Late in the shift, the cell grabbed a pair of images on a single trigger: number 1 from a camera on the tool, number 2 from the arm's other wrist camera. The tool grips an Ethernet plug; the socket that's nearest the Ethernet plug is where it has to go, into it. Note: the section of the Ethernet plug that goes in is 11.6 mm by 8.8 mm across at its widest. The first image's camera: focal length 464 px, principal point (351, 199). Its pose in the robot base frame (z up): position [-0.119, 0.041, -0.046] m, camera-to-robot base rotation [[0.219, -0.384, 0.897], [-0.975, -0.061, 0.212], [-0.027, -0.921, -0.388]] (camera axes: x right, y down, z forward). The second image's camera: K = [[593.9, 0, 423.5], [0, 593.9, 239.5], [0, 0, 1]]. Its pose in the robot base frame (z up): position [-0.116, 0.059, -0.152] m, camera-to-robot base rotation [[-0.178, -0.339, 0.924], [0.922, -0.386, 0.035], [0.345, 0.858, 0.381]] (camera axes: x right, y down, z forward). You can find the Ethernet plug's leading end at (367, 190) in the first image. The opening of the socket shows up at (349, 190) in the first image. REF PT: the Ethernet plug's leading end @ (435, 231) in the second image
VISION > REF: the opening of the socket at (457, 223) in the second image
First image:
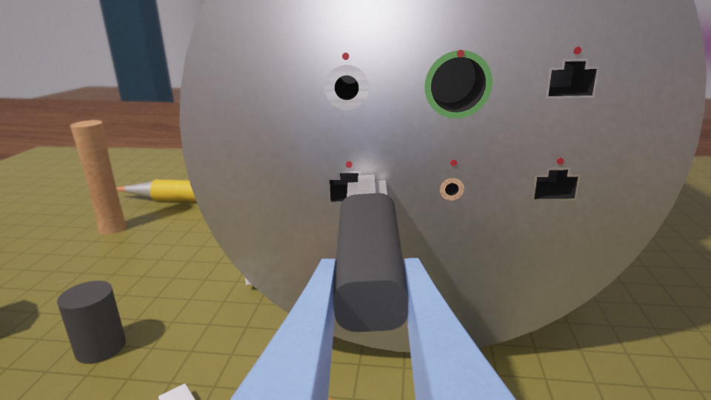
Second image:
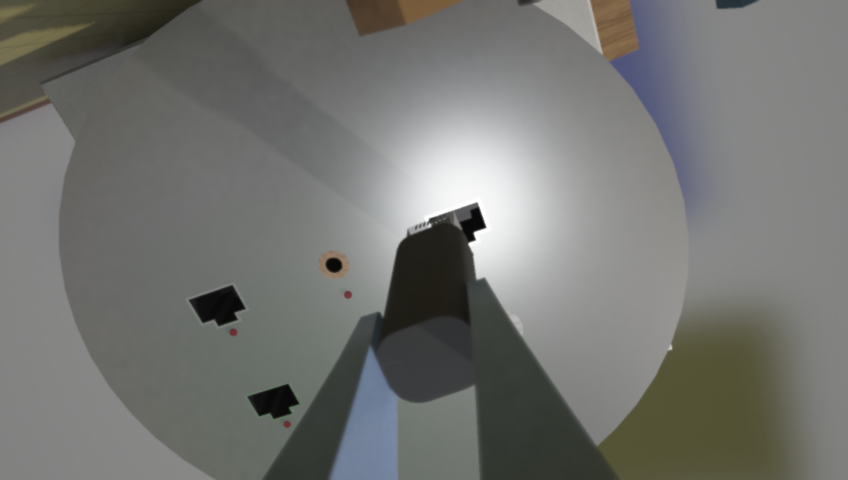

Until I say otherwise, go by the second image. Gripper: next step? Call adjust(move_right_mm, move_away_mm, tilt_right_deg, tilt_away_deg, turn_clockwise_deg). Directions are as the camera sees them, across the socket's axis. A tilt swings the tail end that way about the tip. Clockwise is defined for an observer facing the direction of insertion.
adjust(5.3, -1.4, 1, 3, 3)
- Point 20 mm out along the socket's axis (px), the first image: (347, 218)
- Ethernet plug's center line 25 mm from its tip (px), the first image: (368, 231)
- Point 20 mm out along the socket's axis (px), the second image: (462, 260)
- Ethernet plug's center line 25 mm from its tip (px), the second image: (434, 275)
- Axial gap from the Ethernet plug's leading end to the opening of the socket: 0 mm
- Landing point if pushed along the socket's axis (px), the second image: (435, 230)
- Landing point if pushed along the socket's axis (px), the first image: (367, 190)
